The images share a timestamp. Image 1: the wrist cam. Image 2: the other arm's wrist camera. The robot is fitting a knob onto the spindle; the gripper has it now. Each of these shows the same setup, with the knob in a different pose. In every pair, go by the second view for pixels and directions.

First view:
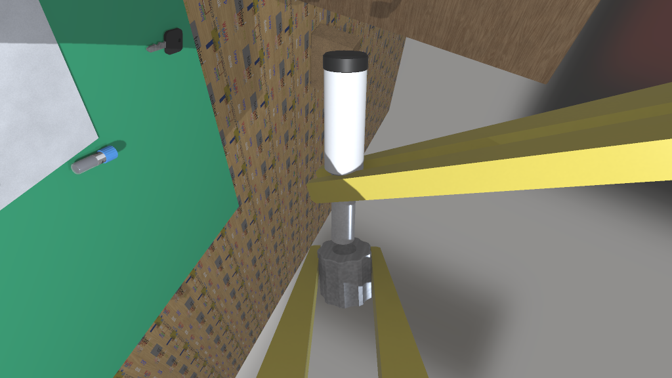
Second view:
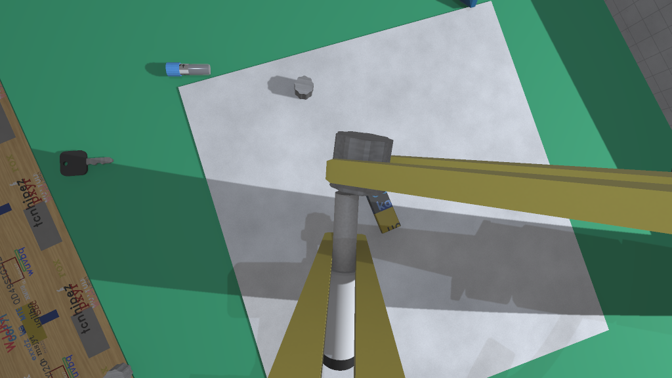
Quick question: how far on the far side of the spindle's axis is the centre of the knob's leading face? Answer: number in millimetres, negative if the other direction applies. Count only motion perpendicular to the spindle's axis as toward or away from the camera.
-1.3
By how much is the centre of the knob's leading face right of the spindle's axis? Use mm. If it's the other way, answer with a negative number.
3.2
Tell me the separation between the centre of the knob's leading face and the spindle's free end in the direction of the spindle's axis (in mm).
2.0

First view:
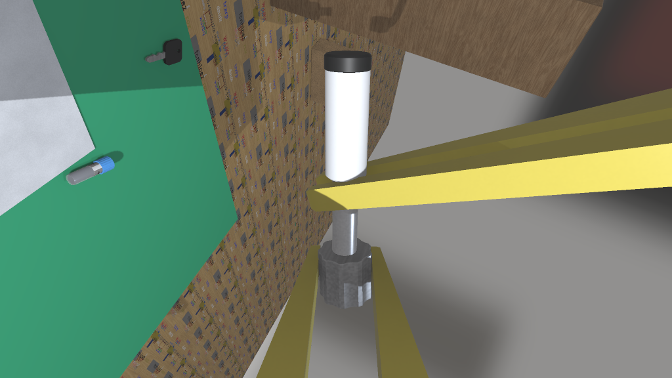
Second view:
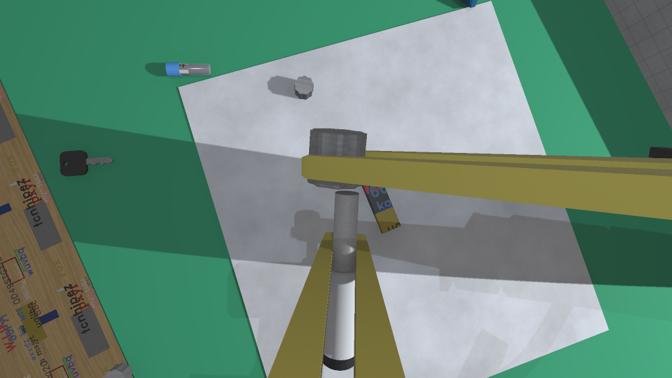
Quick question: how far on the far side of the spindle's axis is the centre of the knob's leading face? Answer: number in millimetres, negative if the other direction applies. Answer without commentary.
0.8
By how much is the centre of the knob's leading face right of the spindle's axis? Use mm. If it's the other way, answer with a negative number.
-4.2
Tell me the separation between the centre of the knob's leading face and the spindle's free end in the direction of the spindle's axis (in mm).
3.0

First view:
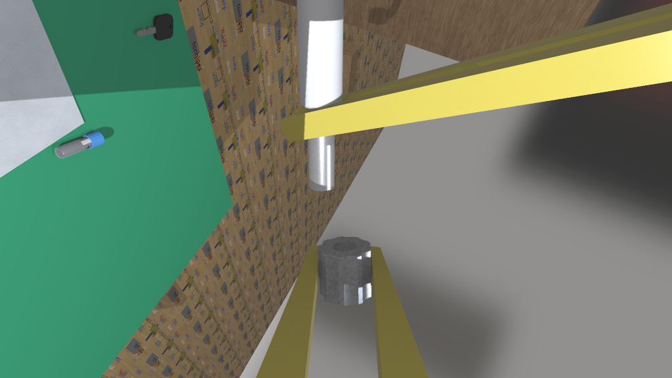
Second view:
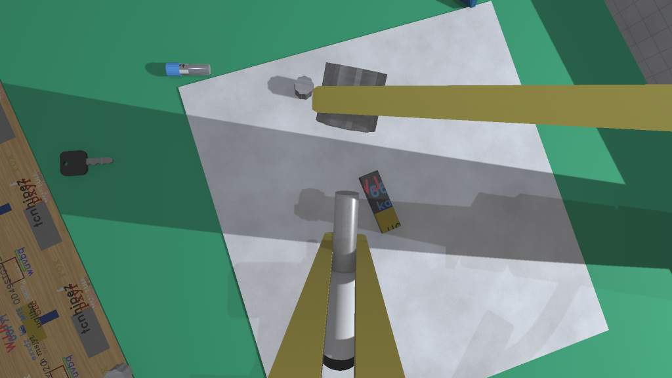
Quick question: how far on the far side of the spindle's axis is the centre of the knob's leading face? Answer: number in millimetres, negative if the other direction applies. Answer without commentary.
-7.4
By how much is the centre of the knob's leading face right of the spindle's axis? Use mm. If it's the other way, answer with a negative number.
-1.5
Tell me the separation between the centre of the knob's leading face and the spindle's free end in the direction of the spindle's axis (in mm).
22.0

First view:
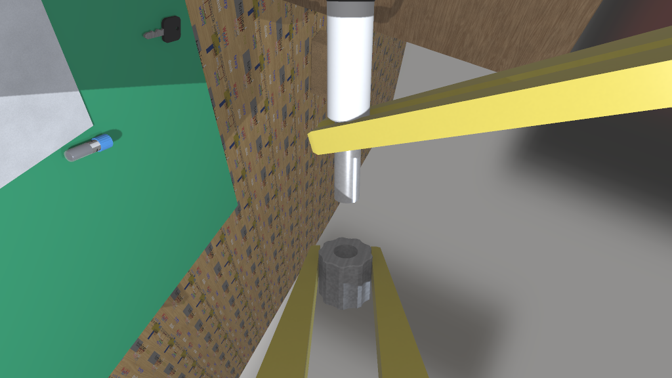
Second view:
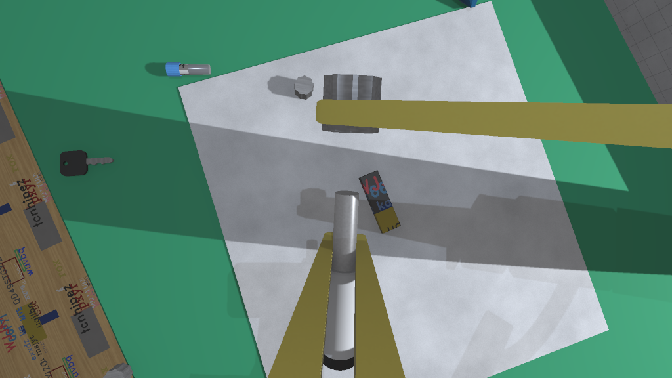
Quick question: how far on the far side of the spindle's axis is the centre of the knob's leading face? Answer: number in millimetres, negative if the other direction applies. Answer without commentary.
0.0
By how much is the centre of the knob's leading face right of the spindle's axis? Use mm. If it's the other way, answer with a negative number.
0.0
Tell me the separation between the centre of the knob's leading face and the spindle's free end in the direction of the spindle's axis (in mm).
20.0

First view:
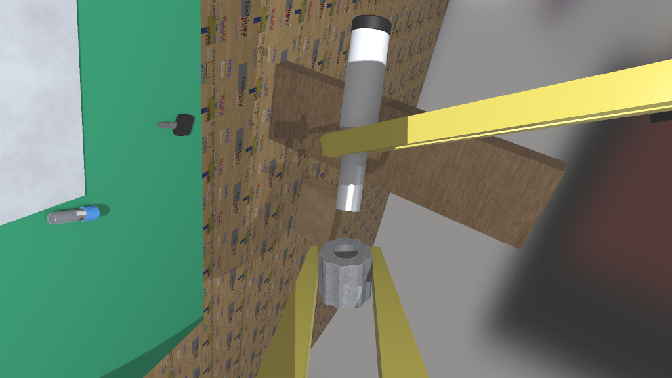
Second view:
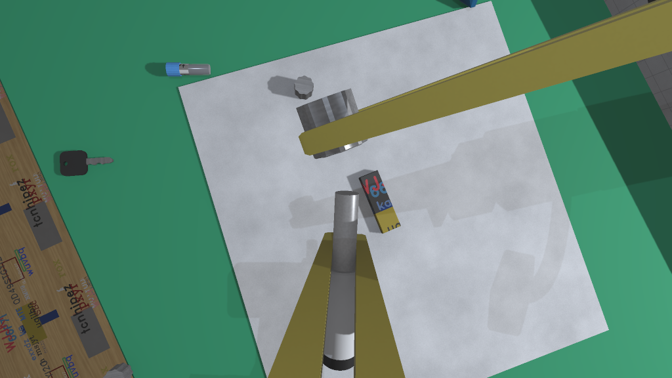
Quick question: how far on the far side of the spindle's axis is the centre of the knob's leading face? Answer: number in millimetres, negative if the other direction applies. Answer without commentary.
-0.8
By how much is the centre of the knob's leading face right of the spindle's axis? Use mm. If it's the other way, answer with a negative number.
-2.6
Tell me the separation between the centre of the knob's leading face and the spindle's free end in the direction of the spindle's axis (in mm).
14.3

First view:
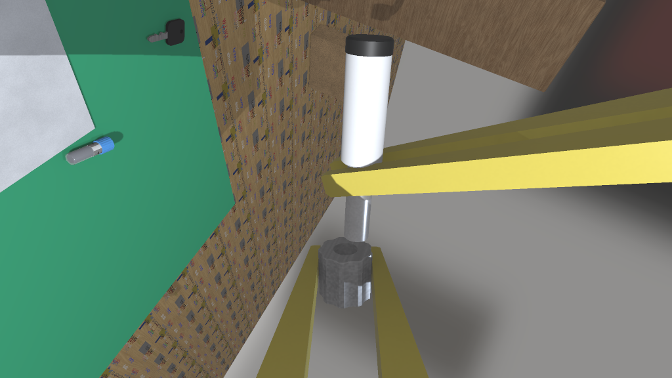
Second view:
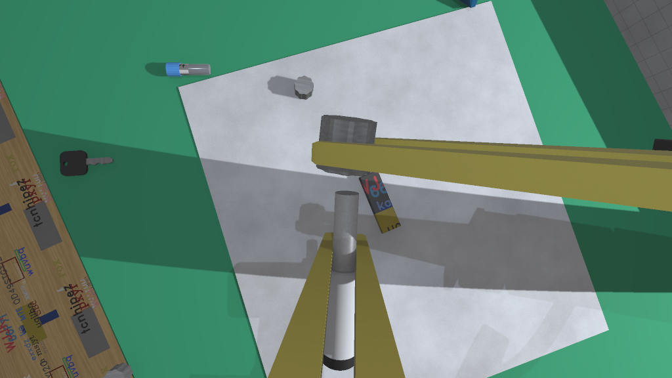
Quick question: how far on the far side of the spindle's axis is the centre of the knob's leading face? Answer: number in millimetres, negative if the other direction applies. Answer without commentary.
3.6
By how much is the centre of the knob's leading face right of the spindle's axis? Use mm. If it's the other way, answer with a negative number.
-1.7
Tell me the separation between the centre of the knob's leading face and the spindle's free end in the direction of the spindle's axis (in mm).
7.2
